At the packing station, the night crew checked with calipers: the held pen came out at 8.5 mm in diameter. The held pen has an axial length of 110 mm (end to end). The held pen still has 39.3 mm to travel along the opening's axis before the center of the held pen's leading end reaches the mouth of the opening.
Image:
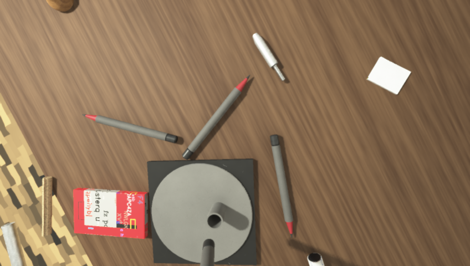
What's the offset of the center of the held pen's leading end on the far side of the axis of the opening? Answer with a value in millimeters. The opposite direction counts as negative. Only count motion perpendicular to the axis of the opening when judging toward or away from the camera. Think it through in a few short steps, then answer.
Leading end at (208, 243), opening at (214, 221)
Gap along the axis ≈ 39.3 mm
Pushed straight in, it lands at (217, 218)
Its miss has a component of 4.2 px nearer to the camera
Scale that way ≈ 1.02 px/mm
Offset = 4.2 / 1.02 = 4.1 mm
=> -4.1
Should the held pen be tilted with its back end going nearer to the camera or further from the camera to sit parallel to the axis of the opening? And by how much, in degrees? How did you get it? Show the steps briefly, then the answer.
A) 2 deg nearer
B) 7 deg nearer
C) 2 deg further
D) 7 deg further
If it were straight, the held pen would be seen about 34° from end-on
It's seen about 27° from end-on
Its back end leans 34 - 27 = 7° nearer to the camera, so its leading end points further from the camera
=> D
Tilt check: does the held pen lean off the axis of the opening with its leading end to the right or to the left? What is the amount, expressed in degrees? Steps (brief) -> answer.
Leading end at (208, 243)
20 mm back along its center line: (207, 260)
If it were straight, that would be at (202, 262)
The difference has a component of 4.1 px to the right
At about 1.56 px/mm, that's 4.1 / 1.56 = 2.6 mm
Its back end leans asin(2.6 / 20) = 7° that way, so its leading end points to the left
=> left, 7 deg
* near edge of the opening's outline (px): (216, 214)
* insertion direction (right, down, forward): [0.08, -0.07, 0.99]
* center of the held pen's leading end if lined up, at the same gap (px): (204, 247)
